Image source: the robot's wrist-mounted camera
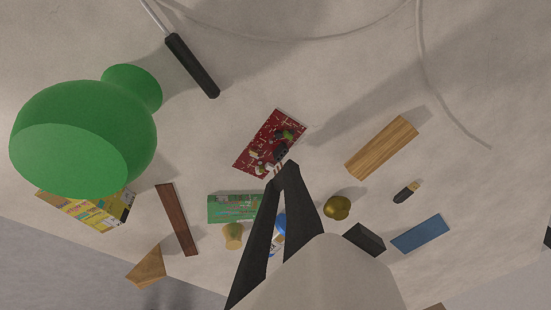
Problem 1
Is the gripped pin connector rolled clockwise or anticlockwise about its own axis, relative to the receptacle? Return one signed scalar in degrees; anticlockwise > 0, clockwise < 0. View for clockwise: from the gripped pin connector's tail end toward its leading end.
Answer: 0
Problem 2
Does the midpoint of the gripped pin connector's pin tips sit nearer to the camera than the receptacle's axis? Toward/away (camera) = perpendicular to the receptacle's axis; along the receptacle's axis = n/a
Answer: No
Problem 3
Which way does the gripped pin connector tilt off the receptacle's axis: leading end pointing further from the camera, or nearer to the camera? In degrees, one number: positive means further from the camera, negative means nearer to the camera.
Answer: 1
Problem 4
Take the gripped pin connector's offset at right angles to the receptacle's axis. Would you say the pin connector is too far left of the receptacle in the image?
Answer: Yes
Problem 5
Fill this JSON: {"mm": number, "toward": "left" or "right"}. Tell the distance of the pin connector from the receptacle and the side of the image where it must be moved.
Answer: {"mm": 7, "toward": "right"}
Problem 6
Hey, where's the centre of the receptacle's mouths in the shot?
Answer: [281, 155]
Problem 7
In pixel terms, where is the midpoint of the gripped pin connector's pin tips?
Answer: [277, 166]
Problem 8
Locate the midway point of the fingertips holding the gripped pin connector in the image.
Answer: [282, 175]
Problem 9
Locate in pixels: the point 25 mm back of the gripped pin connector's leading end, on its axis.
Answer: [283, 184]
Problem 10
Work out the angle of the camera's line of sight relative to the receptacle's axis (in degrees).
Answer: 39°
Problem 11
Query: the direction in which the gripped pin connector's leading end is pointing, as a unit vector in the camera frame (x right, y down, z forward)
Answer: [-0.19, -0.58, 0.79]
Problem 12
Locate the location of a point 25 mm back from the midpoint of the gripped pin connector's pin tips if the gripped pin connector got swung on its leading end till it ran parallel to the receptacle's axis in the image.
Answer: [282, 184]
